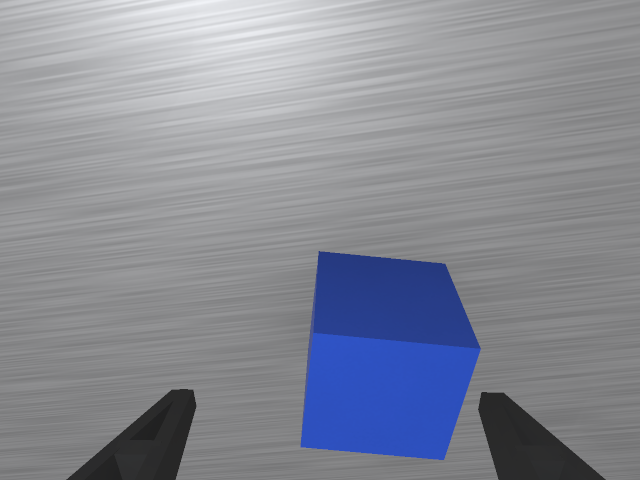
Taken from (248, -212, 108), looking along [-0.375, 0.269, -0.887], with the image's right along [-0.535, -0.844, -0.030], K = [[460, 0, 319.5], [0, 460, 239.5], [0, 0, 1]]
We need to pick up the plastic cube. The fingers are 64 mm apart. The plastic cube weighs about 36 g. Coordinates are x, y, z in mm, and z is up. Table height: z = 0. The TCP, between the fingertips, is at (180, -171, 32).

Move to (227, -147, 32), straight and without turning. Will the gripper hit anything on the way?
Yes

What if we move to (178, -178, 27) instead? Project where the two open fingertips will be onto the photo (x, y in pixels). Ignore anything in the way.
(229, 376) and (506, 378)

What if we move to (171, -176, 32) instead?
(236, 414) and (516, 418)

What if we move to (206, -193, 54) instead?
(162, 347) and (591, 350)

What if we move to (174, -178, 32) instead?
(236, 404) and (520, 408)

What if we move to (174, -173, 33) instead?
(219, 416) and (500, 419)

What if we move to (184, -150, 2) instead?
(162, 338) and (380, 339)
